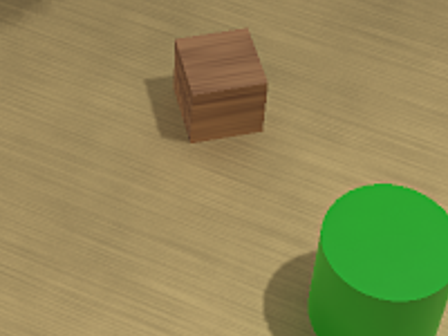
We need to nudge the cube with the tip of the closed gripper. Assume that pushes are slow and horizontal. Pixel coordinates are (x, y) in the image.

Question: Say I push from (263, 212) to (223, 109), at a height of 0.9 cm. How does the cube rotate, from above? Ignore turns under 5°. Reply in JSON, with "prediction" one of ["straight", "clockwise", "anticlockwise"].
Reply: {"prediction": "straight"}
